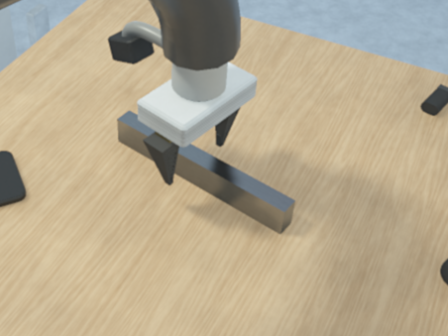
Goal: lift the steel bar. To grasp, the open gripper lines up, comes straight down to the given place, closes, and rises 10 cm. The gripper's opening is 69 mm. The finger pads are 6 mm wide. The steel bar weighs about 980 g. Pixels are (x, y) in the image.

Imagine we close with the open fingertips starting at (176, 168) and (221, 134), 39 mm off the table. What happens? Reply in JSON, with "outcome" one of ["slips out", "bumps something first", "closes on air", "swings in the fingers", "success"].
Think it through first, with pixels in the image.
Way in: clear.
Between the pads: nothing. They close 8 mm short of it.
Answer: {"outcome": "closes on air"}
